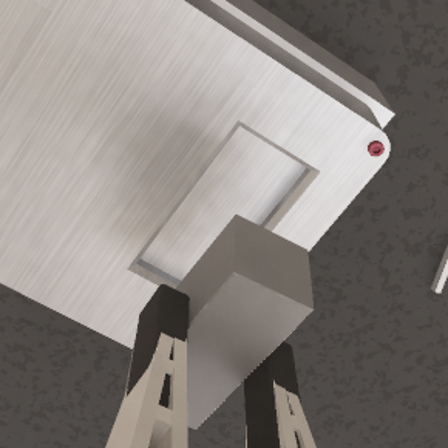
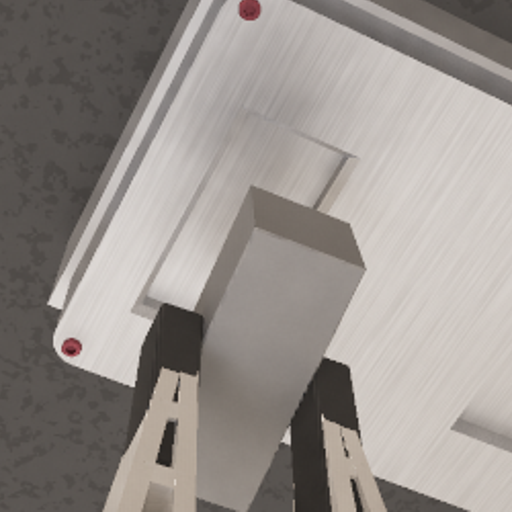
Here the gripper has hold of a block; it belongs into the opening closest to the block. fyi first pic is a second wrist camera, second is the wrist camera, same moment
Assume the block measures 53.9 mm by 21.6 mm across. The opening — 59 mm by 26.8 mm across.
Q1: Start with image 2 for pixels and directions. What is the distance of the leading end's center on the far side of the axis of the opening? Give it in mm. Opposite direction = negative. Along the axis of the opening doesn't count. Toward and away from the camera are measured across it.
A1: -3
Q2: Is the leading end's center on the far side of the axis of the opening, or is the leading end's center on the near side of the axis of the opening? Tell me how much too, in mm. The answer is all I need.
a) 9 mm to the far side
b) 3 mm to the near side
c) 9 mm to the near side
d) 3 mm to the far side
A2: b
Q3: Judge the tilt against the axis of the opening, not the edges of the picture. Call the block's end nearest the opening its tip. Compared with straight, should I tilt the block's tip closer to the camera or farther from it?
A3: Closer to the camera.
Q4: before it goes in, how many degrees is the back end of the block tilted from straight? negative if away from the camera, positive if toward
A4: +9°
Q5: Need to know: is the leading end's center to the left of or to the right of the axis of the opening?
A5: right
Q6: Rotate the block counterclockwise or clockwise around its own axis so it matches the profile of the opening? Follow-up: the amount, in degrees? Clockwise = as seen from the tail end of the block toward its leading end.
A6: 3 deg clockwise
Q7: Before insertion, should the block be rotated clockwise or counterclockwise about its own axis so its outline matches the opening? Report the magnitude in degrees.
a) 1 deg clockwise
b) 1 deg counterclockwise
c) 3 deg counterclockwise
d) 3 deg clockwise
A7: d
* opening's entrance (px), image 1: (221, 221)
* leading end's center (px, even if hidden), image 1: (217, 294)
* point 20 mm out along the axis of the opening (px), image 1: (222, 260)
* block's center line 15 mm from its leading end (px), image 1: (214, 341)
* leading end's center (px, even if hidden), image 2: (246, 317)
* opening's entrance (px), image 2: (241, 237)
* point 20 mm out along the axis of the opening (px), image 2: (241, 290)
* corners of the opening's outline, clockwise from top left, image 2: (246, 116), (349, 162), (237, 346), (140, 309)
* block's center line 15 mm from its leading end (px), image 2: (249, 360)
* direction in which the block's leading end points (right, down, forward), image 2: [-0.06, -0.21, 0.98]
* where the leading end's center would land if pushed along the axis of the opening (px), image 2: (246, 228)
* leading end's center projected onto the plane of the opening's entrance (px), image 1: (216, 228)
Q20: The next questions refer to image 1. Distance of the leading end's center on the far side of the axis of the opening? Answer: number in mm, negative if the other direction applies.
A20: +2
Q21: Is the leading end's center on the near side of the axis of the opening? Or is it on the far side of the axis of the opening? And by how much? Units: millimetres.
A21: 2 mm to the far side
